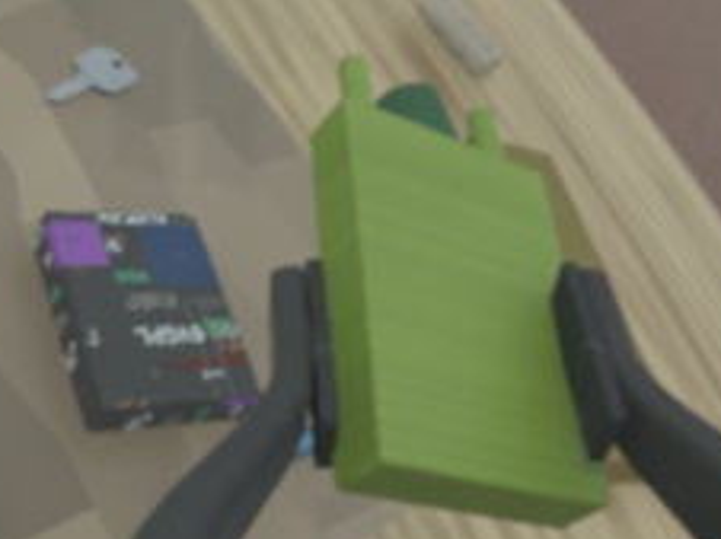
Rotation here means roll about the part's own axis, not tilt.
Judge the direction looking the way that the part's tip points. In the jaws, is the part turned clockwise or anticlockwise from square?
clockwise
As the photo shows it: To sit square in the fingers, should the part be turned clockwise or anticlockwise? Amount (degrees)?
anticlockwise, 25.9°
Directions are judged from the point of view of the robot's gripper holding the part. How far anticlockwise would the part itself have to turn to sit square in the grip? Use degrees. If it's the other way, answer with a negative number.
+25.9
